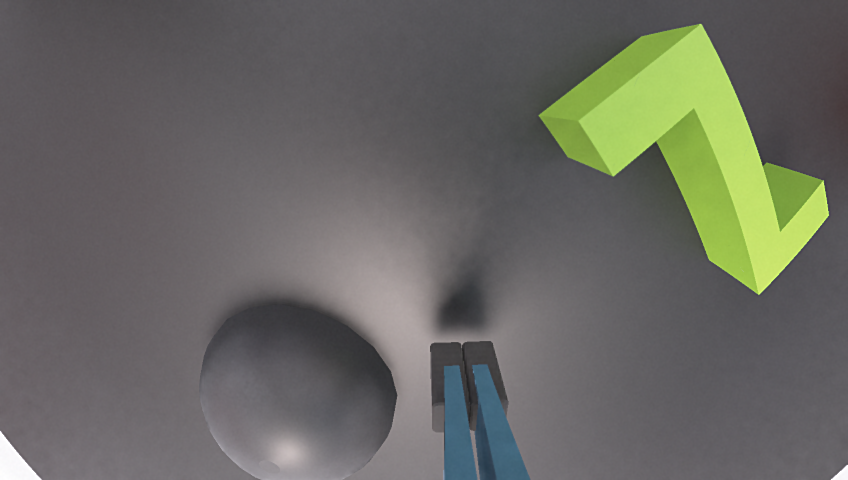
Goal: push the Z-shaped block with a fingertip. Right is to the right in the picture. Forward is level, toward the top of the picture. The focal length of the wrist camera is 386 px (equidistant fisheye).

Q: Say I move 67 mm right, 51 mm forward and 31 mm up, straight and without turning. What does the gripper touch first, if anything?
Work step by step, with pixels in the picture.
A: Path of the gripper's tip: (461, 355) to (772, 221)
Height above the table: 11 mm to 42 mm
Nothing is in the way.
Answer: Nothing
